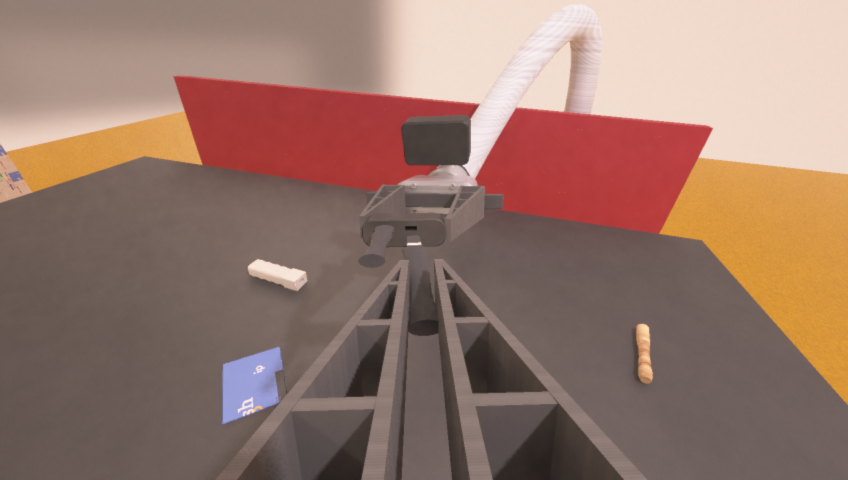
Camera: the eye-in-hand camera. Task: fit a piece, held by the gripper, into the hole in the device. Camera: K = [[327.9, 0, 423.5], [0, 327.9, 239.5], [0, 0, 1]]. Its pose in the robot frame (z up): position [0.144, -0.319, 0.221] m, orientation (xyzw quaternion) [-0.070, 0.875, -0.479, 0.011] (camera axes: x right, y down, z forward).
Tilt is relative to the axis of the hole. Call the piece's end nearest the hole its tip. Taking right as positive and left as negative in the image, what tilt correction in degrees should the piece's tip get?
4°
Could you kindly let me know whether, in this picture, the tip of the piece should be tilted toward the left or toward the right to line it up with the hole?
The tip should be tilted toward the right.
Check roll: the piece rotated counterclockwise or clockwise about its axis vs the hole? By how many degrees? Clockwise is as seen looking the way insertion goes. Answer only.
0°
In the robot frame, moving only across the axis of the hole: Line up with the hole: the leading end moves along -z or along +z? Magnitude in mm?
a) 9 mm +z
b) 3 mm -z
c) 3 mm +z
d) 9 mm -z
b
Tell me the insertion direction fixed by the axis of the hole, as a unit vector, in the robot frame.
[0.13, -0.95, -0.28]
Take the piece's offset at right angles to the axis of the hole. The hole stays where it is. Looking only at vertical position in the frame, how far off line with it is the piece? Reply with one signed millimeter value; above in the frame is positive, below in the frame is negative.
+3 mm
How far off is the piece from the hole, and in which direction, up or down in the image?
3 mm up
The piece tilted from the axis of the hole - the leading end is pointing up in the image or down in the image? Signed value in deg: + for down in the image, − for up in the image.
-8
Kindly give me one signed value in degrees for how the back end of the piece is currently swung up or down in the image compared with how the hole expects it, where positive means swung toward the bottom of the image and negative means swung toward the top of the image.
+8°
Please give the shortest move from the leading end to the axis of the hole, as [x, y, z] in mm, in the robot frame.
[1.4, 1.0, -2.6]
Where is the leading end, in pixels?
(413, 237)
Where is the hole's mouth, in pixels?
(410, 228)
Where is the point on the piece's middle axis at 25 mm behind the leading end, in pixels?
(416, 261)
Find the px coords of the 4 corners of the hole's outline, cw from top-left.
(405, 226), (416, 226), (416, 230), (405, 230)
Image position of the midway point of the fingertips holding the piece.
(421, 277)
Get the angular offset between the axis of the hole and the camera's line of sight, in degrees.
14
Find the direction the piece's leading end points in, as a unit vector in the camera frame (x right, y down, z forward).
[-0.09, -0.40, 0.91]
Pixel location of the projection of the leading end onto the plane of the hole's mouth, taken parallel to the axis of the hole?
(413, 223)
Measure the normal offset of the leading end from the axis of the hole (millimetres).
3
